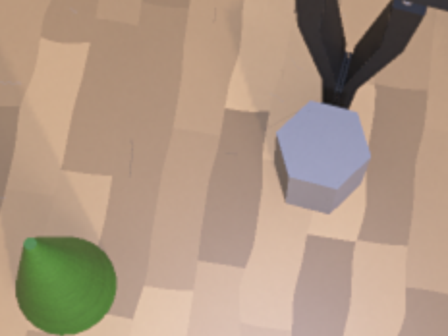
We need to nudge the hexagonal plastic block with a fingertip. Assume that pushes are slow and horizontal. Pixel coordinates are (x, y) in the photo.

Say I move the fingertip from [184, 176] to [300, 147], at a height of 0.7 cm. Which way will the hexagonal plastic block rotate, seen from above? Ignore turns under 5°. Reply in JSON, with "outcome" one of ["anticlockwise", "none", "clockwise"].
{"outcome": "clockwise"}
